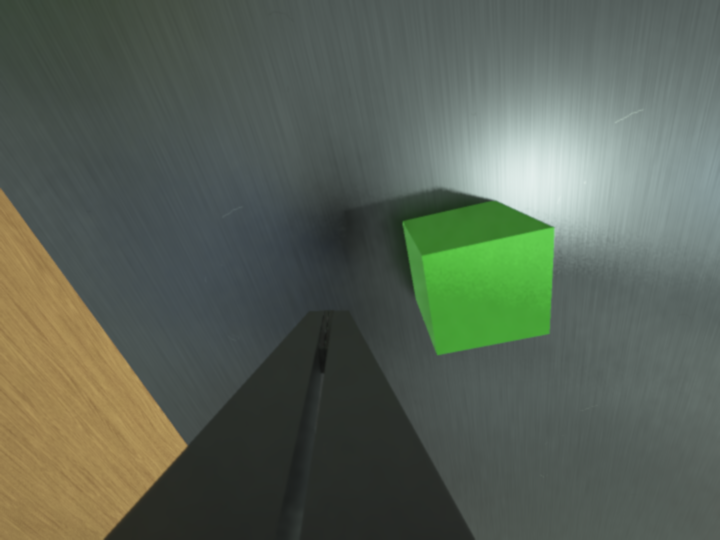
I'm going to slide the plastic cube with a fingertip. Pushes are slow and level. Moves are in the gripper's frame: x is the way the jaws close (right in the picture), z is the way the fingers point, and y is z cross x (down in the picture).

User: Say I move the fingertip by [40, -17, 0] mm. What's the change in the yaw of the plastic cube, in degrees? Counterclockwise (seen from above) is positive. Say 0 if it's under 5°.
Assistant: -17

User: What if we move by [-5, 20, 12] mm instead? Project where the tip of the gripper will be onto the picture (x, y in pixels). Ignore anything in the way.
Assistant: [322, 344]

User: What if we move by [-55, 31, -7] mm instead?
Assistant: [192, 402]

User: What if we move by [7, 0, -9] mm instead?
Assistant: [348, 335]

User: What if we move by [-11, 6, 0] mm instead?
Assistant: [302, 334]

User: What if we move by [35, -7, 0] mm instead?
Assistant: [426, 302]

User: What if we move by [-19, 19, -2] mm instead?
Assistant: [282, 366]
